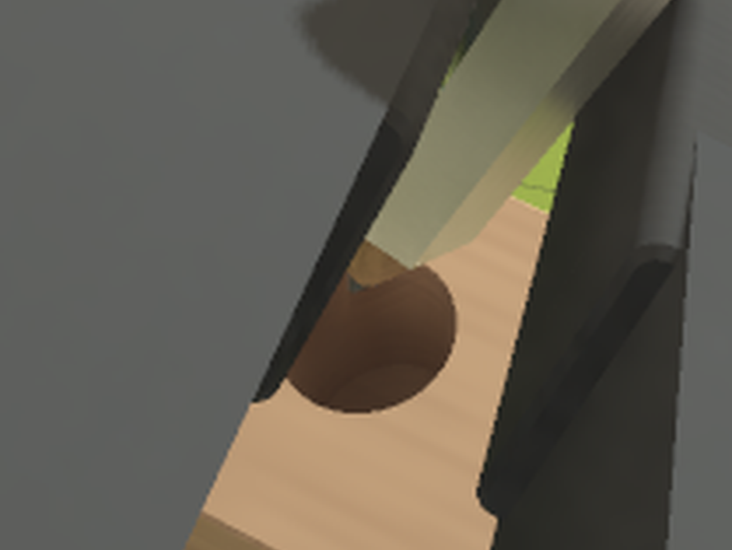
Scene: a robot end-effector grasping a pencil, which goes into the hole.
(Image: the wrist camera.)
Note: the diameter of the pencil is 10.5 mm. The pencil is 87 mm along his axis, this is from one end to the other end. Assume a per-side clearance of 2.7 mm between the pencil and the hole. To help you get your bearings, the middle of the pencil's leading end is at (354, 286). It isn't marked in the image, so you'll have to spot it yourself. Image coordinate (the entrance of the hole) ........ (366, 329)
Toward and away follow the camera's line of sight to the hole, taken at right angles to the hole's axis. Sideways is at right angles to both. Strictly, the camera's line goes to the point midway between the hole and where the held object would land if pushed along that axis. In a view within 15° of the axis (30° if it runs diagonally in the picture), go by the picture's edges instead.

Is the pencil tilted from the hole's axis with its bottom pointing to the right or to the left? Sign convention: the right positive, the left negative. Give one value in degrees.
-17
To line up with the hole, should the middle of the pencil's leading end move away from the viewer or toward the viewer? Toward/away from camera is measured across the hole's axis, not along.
Away
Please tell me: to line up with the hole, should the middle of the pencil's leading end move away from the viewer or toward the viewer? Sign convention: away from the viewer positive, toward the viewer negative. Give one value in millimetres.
1.4
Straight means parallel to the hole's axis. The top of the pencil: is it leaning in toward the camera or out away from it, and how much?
In toward the camera, 14 degrees
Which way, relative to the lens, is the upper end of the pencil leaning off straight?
Toward the lens
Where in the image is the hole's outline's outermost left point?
(276, 355)
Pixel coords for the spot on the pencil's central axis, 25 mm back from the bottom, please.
(433, 175)
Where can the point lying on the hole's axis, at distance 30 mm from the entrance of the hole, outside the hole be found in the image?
(322, 151)
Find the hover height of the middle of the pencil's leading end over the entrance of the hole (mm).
10.8
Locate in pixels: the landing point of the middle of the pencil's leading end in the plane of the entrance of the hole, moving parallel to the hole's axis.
(368, 343)
